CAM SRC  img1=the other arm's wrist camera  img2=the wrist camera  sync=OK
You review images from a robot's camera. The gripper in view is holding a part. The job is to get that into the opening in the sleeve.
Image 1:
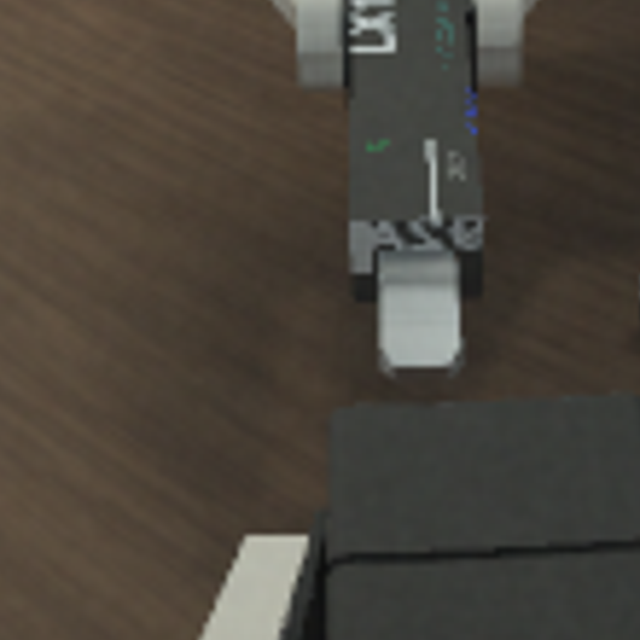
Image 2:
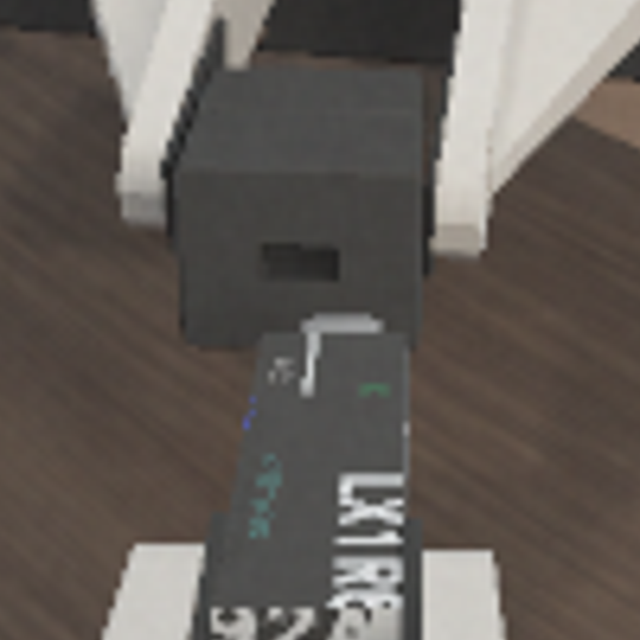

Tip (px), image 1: [422, 373]
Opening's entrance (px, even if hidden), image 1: [489, 479]
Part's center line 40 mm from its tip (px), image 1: [408, 29]
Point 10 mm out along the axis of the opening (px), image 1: [480, 373]
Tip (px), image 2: [343, 328]
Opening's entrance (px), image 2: [298, 263]
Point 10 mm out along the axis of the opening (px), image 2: [289, 321]
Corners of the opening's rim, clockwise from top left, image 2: [258, 243], [338, 245], [338, 282], [259, 280]
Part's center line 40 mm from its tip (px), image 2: [312, 622]
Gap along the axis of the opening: 10 mm
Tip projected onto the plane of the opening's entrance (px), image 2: [349, 267]
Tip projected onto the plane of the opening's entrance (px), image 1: [427, 484]
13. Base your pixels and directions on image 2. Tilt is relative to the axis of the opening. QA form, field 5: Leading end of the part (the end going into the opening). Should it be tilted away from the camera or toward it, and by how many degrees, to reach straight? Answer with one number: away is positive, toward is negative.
-4°
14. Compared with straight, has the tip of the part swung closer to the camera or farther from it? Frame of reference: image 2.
farther
